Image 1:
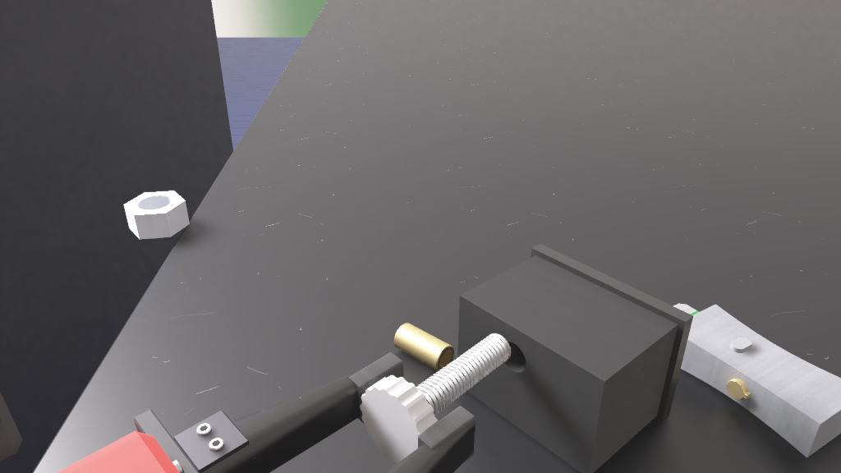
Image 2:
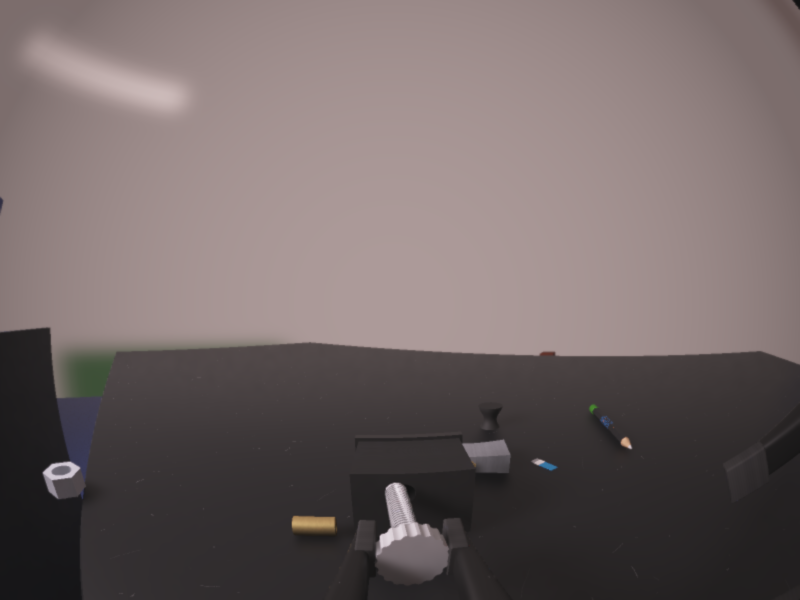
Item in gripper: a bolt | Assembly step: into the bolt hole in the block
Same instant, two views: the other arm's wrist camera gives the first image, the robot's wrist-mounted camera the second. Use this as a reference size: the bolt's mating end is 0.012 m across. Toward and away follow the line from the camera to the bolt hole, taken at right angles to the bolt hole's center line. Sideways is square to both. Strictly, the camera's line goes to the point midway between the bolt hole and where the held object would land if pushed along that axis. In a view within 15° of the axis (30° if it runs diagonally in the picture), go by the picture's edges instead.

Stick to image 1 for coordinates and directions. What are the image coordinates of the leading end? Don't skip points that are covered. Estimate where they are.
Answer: (499, 346)
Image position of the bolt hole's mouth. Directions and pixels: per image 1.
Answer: (512, 356)
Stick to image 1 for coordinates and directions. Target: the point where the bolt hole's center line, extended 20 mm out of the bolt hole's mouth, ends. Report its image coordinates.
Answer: (477, 380)
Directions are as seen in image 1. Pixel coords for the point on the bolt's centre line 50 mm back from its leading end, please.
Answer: (411, 411)
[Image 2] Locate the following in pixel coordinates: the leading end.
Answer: (395, 491)
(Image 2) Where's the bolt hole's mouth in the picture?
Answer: (404, 493)
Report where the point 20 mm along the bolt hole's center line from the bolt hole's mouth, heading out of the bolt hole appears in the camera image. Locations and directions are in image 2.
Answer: (405, 513)
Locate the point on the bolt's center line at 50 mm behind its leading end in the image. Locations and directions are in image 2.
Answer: (409, 546)
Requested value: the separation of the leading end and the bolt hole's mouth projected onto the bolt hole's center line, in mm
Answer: 3.0 mm
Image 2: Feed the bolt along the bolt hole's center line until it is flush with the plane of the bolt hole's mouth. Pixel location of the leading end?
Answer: (395, 488)
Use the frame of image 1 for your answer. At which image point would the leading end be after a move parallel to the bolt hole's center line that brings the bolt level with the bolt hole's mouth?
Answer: (504, 343)
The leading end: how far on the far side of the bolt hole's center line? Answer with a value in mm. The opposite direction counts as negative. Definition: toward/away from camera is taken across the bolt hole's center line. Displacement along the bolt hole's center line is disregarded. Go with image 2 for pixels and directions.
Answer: -3.9
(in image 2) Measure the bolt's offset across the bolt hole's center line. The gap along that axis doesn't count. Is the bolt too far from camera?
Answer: No
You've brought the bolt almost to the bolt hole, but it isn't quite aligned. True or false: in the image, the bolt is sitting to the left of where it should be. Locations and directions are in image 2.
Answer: True
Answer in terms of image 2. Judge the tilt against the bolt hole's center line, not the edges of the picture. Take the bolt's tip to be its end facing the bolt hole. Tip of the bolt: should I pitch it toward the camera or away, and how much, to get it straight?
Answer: Toward, 2°
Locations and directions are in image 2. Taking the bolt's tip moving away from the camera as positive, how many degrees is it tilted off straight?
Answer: 2°
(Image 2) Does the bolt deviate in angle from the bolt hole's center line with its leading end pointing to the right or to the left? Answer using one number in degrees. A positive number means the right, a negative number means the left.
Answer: -6
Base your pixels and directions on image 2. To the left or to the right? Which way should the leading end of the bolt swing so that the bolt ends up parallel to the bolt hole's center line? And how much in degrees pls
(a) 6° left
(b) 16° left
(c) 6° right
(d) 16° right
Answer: c
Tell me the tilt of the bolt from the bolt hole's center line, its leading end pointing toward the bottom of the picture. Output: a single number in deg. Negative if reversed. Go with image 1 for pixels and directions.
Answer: -3
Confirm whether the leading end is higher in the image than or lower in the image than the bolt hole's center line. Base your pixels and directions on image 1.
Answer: higher
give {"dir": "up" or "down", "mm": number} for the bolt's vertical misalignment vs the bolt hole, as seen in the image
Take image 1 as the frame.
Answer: {"dir": "up", "mm": 6.0}
